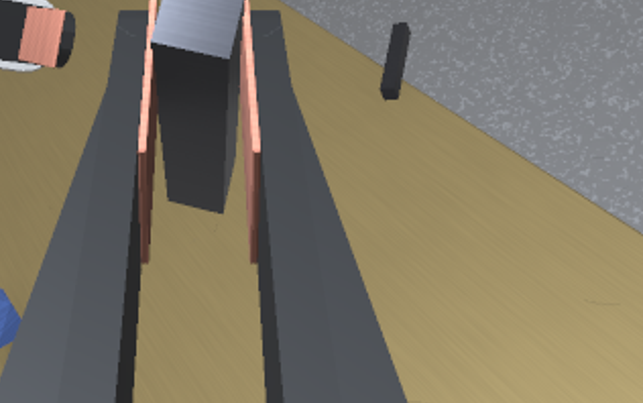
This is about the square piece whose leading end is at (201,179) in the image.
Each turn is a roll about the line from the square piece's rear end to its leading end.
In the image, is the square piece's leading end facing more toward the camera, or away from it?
Away

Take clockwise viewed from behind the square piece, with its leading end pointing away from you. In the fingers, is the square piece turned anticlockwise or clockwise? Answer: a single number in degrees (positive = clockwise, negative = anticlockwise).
+13.5

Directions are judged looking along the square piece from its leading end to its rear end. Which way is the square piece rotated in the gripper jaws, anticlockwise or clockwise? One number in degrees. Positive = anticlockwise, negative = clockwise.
+13.5
